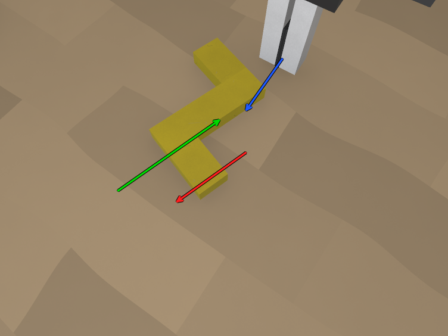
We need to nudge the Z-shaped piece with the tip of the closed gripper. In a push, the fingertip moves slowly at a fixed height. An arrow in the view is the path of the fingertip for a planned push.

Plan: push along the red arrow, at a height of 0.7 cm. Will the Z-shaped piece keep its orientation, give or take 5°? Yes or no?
No
